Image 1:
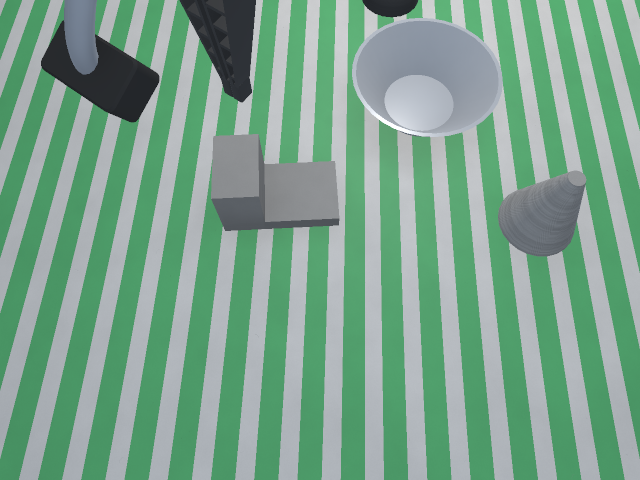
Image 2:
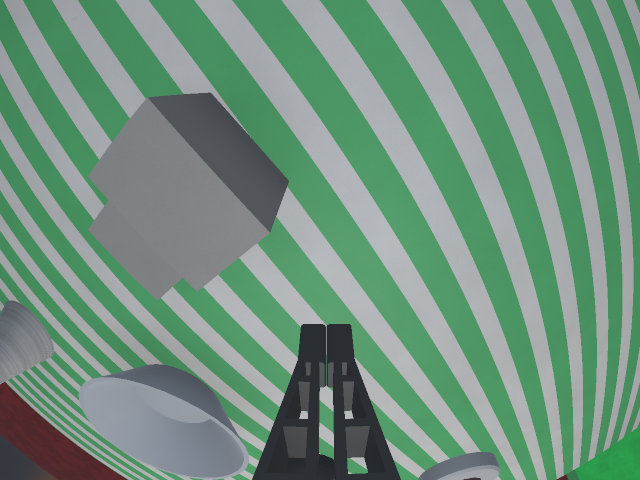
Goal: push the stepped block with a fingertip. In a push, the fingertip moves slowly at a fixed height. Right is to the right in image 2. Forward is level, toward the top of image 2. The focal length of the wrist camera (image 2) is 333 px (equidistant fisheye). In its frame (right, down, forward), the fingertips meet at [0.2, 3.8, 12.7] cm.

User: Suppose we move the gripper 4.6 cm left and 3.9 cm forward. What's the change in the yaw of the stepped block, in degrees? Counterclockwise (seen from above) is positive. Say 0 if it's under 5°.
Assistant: 0
